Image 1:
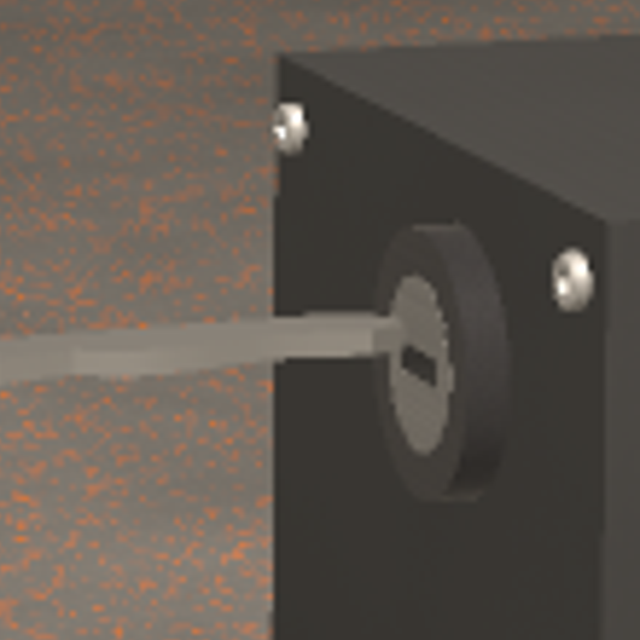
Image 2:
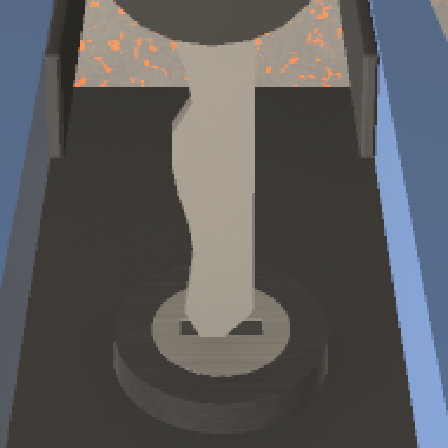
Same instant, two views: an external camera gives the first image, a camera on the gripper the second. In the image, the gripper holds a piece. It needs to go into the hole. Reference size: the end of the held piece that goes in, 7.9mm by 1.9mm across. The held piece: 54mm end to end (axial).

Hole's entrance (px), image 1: (418, 364)
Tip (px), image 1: (398, 332)
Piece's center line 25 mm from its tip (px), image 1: (84, 356)
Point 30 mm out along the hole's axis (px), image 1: (42, 392)
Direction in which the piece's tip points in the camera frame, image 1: [0.92, -0.03, 0.39]
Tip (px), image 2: (212, 330)
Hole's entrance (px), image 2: (221, 327)
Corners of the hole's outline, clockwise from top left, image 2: (180, 320), (261, 320), (262, 335), (180, 335)
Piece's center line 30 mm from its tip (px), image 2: (212, 63)
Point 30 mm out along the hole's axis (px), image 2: (221, 66)
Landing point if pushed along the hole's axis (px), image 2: (212, 346)
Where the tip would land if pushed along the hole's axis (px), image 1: (423, 331)
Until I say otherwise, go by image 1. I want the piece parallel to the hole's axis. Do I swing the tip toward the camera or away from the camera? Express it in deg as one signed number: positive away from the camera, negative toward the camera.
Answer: 0.0
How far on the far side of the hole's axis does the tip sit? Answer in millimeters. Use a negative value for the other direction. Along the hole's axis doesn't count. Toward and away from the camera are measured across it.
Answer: -2
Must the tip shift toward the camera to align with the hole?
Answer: No
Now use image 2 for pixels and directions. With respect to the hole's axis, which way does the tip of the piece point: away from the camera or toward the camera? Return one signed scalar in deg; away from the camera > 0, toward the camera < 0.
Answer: 0.0
